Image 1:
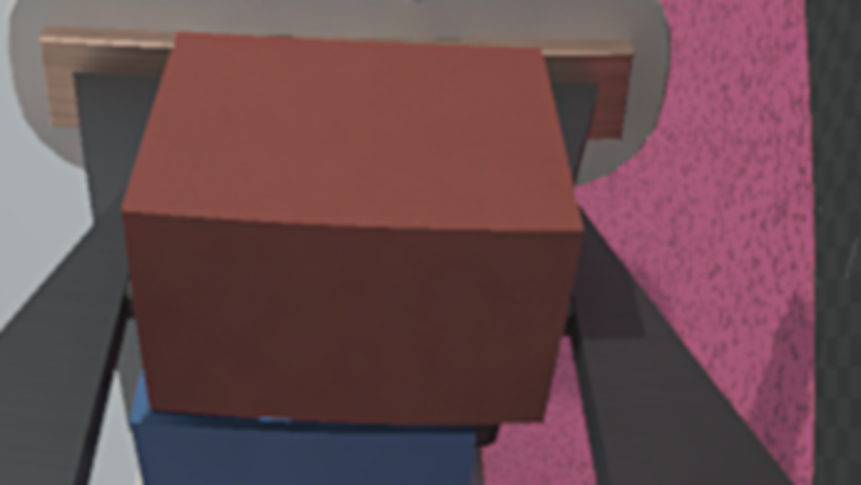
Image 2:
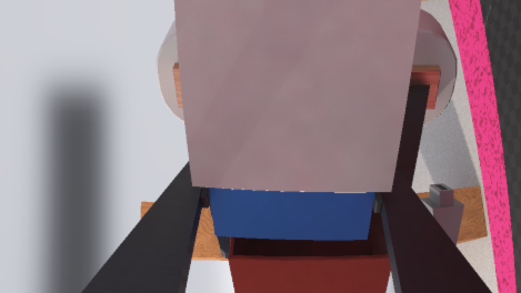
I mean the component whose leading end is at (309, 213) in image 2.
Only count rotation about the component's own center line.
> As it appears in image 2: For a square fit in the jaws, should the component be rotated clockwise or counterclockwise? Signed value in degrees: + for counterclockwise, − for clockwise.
0
